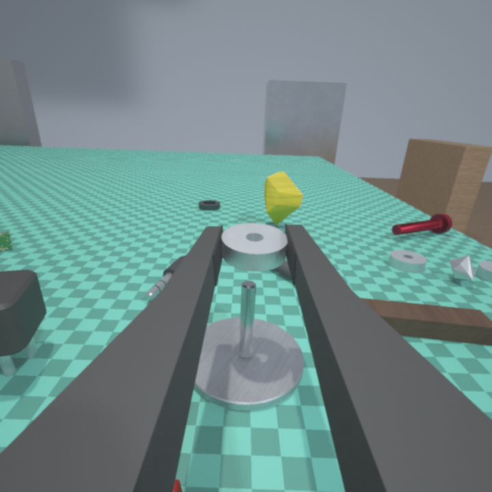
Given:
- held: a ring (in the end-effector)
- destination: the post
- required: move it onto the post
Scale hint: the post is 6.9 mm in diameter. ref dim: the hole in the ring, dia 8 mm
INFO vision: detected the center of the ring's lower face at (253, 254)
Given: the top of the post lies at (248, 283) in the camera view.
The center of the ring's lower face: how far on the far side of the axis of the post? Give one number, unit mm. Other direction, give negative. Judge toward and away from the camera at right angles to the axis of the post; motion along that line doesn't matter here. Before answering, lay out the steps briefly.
Lower end at (253, 254), post at (248, 283)
Gap along the axis ≈ 12.8 mm
Pushed straight on, it lands at (252, 279)
Its miss has a component of 4.5 px away from the camera
Scale that way ≈ 1.07 px/mm
Offset = 4.5 / 1.07 = 4.2 mm
=> 4.2
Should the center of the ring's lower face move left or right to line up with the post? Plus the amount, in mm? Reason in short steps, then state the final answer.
Lower end at (253, 254), post at (248, 283)
Gap along the axis ≈ 12.8 mm
Pushed straight on, it lands at (252, 279)
Its miss has a component of 3.0 px right
Scale that way ≈ 2.17 px/mm
Offset = 3.0 / 2.17 = 1.4 mm
=> left, 1.4 mm
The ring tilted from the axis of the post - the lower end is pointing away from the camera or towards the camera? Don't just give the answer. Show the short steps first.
Lower end at (253, 254)
10 mm back along its center line: (254, 234)
If it were straight, that would be at (254, 233)
The difference has a component of 0.9 px towards the camera
At about 0.8 px/mm, that's 0.9 / 0.8 = 1.1 mm
Its top leans asin(1.1 / 10) = 6° that way, so its lower end points away from the camera
=> away
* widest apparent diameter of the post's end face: 12 px
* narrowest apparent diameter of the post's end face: 6 px
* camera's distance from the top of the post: 14.0 cm
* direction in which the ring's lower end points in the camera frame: [-0.03, 0.87, 0.50]
